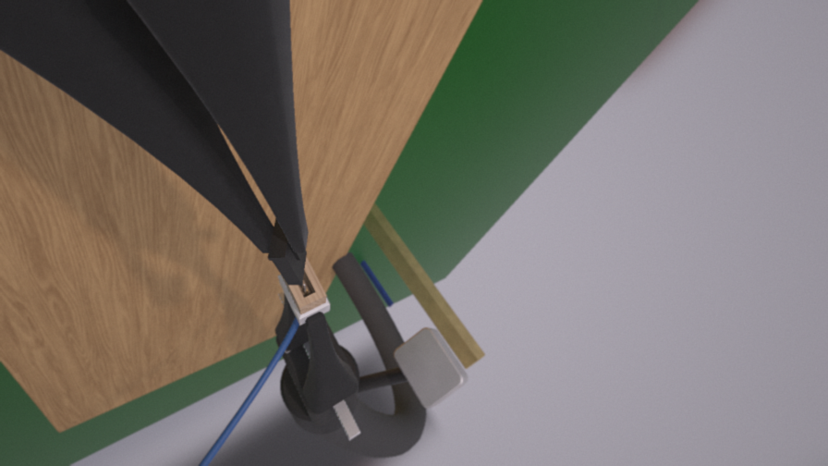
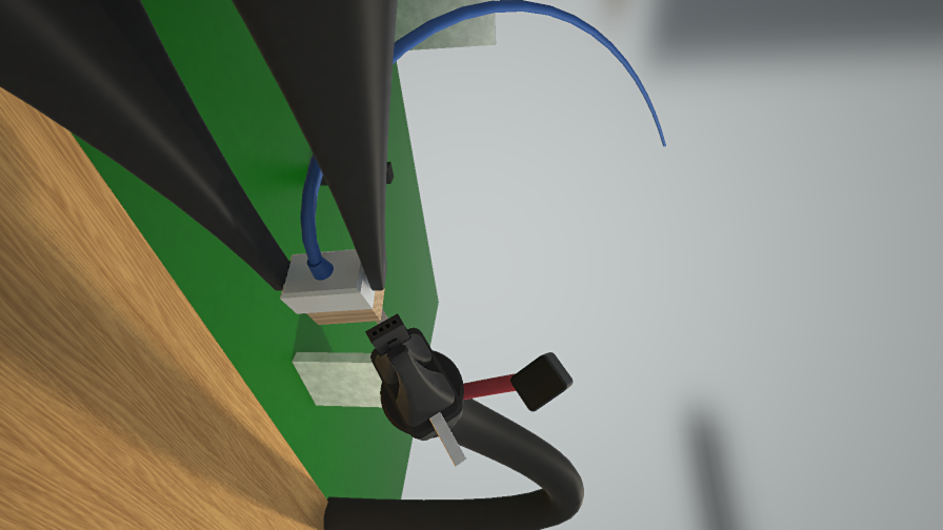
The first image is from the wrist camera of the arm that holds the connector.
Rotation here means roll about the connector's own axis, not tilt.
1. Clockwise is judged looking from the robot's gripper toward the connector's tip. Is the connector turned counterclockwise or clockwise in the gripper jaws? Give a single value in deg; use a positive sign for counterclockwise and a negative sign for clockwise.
0

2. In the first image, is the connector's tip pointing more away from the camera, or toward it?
Away

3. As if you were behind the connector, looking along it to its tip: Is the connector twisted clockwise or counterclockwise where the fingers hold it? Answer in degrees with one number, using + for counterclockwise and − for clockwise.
0
